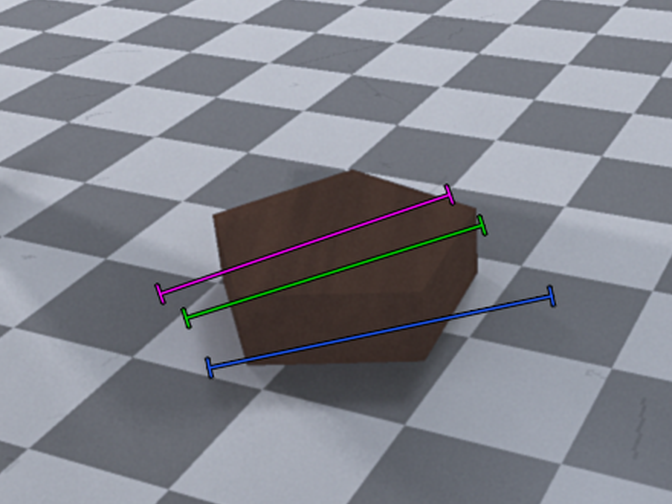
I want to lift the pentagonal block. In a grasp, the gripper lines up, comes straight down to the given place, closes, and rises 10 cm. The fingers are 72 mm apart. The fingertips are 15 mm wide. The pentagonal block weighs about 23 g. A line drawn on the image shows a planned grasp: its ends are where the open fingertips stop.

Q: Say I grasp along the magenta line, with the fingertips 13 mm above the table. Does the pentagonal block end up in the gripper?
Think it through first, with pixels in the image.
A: Open fingertips: [160, 293] and [449, 194]
Way in: clear.
The fingers overlap it by 4 mm from their tips.
Width at the pads: 52 mm
Once gripped, the pads press on it about 20° from head-on.
Weight: about 23 g
Center of mass: [343, 265], 6 mm horizontally from the middle of where it's gripped
The pads can hold that.
Answer: Yes.
